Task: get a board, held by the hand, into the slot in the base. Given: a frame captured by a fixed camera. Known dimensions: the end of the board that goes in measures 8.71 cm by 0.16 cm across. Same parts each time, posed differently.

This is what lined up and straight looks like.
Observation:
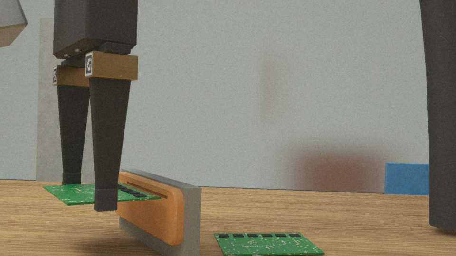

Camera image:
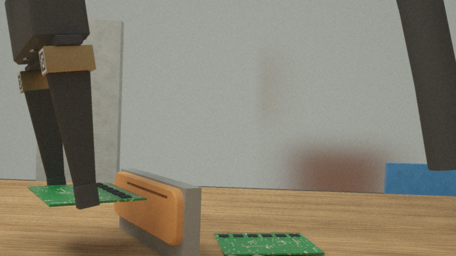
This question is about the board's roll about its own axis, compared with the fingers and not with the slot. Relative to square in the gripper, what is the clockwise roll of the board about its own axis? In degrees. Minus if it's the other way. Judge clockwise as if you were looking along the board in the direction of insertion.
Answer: 4
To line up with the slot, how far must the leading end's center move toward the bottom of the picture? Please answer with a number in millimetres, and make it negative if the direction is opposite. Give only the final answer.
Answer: 0.0
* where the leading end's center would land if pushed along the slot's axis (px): [145, 189]
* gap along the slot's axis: 16.7 mm

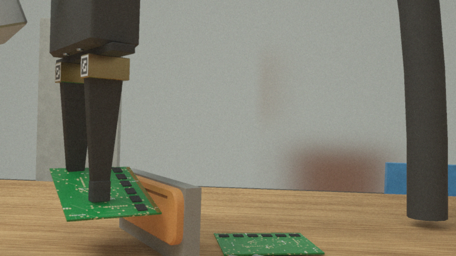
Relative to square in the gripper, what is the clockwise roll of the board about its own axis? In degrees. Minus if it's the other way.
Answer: 18
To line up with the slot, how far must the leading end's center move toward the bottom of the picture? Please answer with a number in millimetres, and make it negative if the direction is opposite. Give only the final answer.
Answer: 1.1
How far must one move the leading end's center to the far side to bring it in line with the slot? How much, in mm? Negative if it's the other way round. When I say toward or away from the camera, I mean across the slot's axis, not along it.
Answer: 4.1
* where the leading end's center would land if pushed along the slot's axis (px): [147, 188]
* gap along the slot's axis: 2.6 mm
